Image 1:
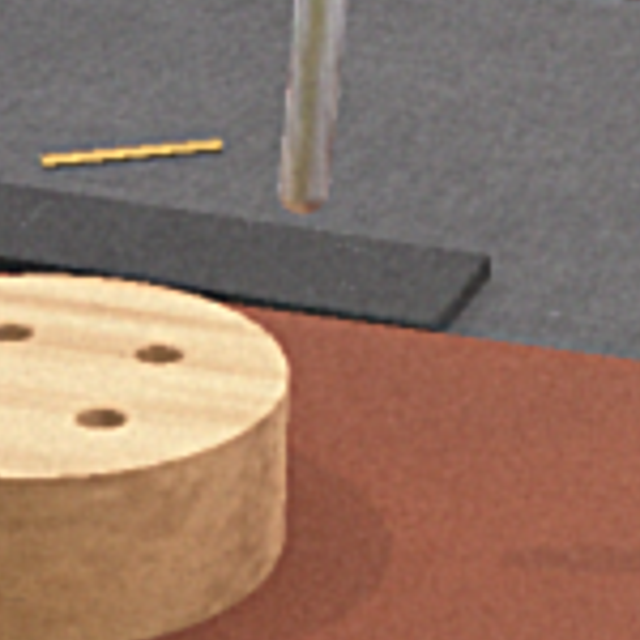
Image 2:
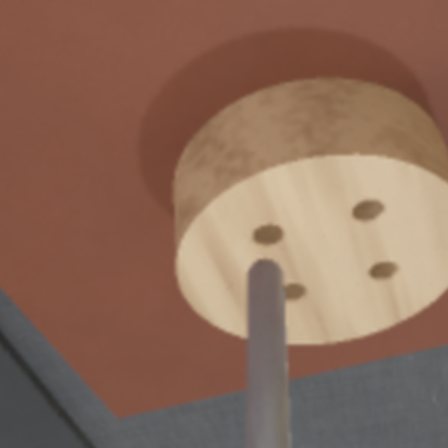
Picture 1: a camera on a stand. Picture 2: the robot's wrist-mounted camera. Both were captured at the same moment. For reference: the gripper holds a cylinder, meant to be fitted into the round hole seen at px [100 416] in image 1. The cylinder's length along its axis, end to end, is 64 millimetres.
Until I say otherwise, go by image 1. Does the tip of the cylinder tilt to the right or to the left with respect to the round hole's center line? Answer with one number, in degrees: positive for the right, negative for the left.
-4
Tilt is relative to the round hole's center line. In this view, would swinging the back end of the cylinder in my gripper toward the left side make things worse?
No
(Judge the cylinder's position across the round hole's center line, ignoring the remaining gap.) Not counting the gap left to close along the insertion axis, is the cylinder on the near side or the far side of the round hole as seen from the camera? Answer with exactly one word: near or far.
far
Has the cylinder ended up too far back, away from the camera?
Yes
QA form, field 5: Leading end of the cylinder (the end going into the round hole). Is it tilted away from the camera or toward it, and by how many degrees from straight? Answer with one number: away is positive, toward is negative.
-3°
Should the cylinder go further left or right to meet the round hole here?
left
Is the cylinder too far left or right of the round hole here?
right
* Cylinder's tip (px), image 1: [301, 213]
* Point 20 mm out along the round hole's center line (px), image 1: [100, 267]
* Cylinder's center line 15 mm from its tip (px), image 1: [312, 97]
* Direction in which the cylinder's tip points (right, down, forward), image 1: [-0.06, 0.96, 0.29]
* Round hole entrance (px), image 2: [368, 211]
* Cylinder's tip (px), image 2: [264, 262]
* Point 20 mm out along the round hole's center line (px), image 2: [387, 287]
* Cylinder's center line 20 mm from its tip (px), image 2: [267, 358]
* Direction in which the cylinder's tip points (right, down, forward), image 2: [-0.02, -0.75, 0.66]
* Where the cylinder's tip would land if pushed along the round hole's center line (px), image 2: [253, 170]
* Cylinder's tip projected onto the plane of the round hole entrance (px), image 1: [296, 380]
